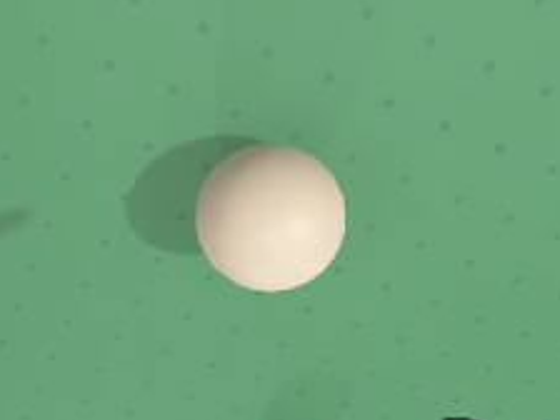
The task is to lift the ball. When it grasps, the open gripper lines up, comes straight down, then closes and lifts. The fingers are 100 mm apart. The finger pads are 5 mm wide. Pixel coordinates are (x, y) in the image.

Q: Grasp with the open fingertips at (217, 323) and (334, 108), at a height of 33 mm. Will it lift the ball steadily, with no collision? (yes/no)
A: yes
